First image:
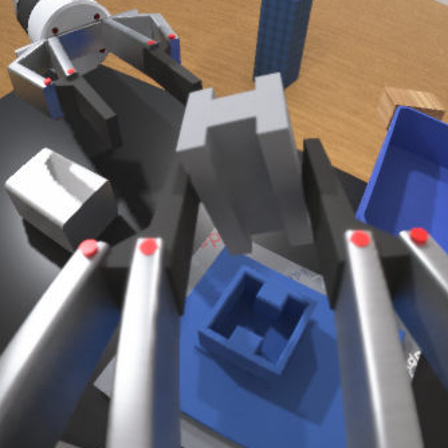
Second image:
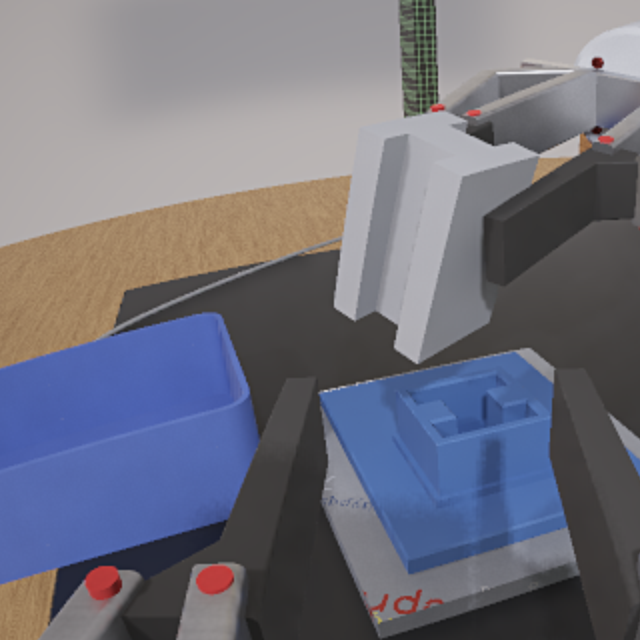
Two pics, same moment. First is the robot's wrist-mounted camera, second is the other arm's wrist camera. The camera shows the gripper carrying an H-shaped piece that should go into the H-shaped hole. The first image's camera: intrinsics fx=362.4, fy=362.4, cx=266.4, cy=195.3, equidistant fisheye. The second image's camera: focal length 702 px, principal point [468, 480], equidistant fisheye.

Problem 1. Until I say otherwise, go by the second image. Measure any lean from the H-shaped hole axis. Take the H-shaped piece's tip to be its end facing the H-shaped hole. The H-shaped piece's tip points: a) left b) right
a

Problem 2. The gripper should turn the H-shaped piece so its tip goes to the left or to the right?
So the tip goes to the right.

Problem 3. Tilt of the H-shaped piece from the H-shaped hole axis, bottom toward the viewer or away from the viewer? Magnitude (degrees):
away, 13 deg

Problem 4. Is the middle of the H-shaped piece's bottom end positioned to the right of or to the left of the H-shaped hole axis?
left

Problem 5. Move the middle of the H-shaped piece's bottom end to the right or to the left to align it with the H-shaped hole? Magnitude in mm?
right, 17.5 mm

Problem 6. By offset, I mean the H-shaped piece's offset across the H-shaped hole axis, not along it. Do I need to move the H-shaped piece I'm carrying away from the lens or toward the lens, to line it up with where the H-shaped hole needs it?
I need to move it away from the lens.

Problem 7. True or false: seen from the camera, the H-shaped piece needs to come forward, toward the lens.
False

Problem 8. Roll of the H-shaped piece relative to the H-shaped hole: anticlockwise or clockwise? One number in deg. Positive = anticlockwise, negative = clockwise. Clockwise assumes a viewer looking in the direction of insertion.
30

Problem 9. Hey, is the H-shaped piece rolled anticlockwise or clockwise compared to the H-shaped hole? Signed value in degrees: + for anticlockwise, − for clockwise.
30
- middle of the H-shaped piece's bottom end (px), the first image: [269, 217]
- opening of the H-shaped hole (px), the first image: [260, 316]
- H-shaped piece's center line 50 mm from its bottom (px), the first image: [236, 119]
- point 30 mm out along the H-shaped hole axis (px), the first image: [267, 287]
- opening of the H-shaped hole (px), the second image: [472, 401]
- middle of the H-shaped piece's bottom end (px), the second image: [412, 314]
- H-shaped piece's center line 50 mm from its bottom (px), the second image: [447, 156]
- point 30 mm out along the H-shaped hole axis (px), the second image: [470, 320]
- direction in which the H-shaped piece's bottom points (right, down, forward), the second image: [-0.22, 0.65, 0.72]
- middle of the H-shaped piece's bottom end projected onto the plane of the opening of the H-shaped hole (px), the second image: [420, 434]
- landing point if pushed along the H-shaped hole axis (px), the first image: [259, 267]

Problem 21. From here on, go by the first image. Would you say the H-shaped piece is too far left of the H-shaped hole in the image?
Yes
